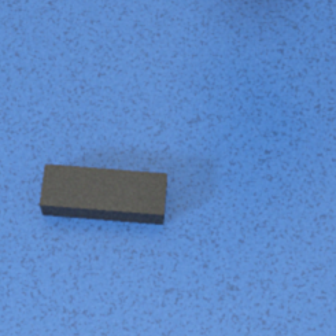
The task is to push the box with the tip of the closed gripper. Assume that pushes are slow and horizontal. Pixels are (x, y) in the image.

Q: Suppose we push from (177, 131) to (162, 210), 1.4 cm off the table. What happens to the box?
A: It slides, and turns clockwise by about 30° (seen from above).
